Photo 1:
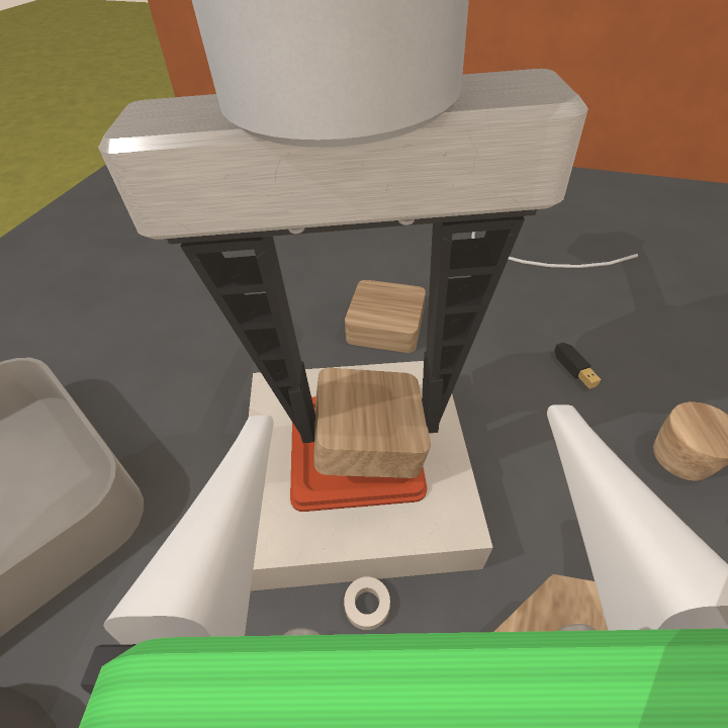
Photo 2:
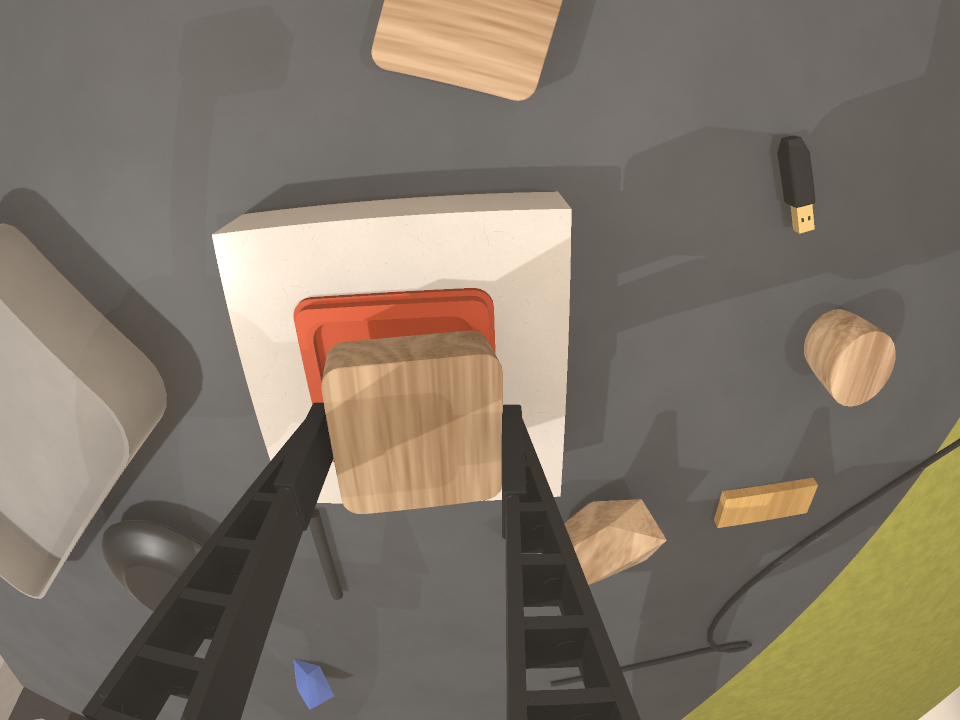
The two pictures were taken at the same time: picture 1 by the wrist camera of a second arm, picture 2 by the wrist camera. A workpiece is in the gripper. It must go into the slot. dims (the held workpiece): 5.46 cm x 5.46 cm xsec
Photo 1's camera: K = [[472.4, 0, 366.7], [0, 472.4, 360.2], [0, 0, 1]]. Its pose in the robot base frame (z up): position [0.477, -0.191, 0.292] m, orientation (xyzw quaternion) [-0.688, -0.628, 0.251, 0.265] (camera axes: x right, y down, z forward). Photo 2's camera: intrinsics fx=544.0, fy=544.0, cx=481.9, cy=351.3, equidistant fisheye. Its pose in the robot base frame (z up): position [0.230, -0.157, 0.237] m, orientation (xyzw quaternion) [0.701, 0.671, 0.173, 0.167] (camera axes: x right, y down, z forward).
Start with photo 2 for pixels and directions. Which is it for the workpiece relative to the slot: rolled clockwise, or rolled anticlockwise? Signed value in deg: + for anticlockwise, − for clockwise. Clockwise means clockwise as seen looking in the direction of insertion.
-2
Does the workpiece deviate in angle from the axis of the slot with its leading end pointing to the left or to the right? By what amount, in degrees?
left, 8°
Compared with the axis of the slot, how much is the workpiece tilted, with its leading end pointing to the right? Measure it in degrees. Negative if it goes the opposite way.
-8
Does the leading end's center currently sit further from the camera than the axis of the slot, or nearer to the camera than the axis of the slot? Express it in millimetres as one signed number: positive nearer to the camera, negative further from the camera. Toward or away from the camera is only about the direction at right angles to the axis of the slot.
0
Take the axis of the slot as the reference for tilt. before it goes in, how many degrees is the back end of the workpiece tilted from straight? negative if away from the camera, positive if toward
+7°
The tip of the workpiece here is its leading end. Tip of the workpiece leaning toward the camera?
No
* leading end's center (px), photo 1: (365, 433)
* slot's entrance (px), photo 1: (355, 441)
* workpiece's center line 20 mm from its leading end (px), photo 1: (371, 408)
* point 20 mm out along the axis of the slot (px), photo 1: (353, 419)
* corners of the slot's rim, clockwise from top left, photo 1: (304, 404), (399, 397), (413, 483), (303, 492)
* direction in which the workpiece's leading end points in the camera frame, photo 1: [-0.15, 0.74, 0.66]
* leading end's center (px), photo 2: (412, 409)
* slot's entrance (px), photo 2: (398, 390)
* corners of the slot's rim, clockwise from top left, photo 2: (309, 323), (472, 315), (479, 449), (337, 453)
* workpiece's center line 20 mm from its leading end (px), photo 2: (417, 439)
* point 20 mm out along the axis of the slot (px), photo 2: (391, 422)
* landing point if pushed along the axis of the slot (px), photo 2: (415, 394)
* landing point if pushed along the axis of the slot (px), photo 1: (366, 443)
